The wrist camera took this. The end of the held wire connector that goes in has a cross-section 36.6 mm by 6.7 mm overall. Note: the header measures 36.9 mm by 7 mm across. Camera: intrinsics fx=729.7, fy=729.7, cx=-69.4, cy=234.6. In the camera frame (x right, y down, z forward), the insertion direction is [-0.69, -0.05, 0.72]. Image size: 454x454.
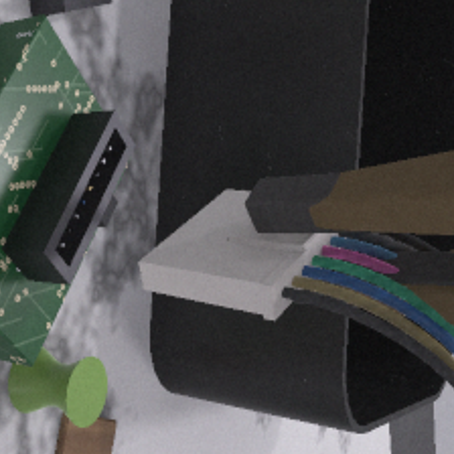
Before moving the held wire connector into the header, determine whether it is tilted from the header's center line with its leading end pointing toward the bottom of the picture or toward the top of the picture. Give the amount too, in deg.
5 degrees up
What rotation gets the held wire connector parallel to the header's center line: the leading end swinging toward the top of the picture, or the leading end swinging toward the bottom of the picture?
down
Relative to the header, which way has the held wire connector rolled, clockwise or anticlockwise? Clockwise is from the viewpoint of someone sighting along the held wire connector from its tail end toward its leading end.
clockwise
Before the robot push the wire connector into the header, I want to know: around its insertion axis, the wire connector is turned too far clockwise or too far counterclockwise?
Too far clockwise
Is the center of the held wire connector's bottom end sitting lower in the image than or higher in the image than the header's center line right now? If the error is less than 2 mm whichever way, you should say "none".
lower
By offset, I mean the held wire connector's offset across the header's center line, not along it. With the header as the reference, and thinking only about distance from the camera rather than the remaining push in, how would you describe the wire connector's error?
Further from the camera than the target
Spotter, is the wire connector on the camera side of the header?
No
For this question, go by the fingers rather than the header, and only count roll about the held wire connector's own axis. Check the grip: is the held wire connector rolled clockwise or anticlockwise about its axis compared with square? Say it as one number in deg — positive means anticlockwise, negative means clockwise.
-14
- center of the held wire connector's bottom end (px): [185, 236]
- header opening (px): [92, 195]
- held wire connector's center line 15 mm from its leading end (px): [252, 246]
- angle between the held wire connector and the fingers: 8 degrees
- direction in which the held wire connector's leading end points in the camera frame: [-0.65, -0.13, 0.75]
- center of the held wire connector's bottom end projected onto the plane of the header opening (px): [106, 232]
